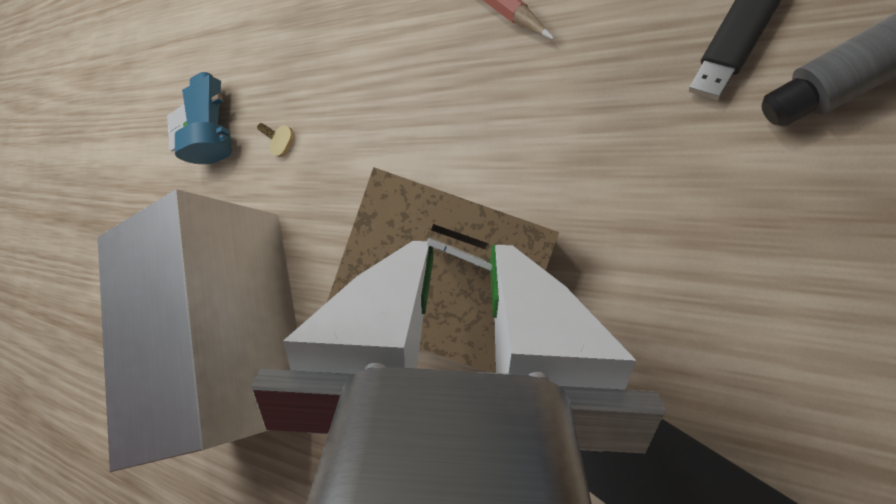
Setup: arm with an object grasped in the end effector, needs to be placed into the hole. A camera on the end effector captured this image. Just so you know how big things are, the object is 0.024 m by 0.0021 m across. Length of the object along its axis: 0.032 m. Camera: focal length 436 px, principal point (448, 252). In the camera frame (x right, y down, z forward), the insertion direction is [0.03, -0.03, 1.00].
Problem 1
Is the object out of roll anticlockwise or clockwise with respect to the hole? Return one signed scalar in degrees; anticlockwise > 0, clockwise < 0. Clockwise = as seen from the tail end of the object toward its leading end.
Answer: -3

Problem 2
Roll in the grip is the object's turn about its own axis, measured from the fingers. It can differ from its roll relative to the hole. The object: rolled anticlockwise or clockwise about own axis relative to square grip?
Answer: Clockwise

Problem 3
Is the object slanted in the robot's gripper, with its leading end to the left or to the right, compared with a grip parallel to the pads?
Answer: Left

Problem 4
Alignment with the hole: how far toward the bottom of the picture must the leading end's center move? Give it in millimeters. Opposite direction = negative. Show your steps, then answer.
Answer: Leading end at (455, 250), hole at (459, 236)
Gap along the axis ≈ 2.2 mm
Pushed straight in, it lands at (455, 250)
Its miss has a component of 13.4 px toward the bottom of the picture
Scale that way ≈ 2.39 px/mm
Offset = 13.4 / 2.39 = 5.6 mm
Answer: -5.6
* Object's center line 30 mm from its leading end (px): (459, 254)
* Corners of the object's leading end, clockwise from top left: (429, 237), (483, 259), (481, 263), (427, 241)
